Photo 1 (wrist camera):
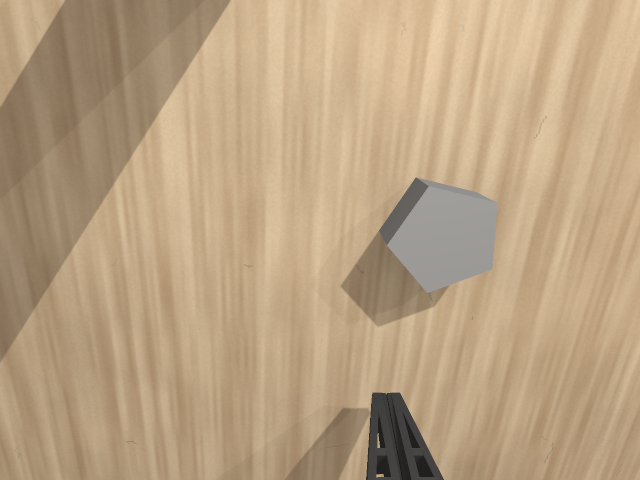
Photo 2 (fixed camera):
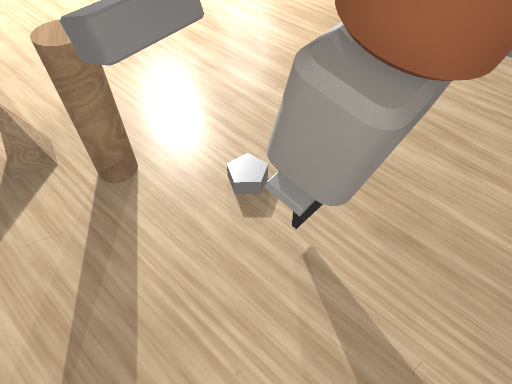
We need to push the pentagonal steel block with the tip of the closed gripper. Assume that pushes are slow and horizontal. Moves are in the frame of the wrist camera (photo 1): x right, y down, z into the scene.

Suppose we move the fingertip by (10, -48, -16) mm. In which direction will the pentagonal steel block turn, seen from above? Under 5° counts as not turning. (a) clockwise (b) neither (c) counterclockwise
b

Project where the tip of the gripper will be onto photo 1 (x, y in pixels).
(427, 263)

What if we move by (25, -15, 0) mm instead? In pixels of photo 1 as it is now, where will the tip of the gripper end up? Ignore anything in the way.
(455, 354)
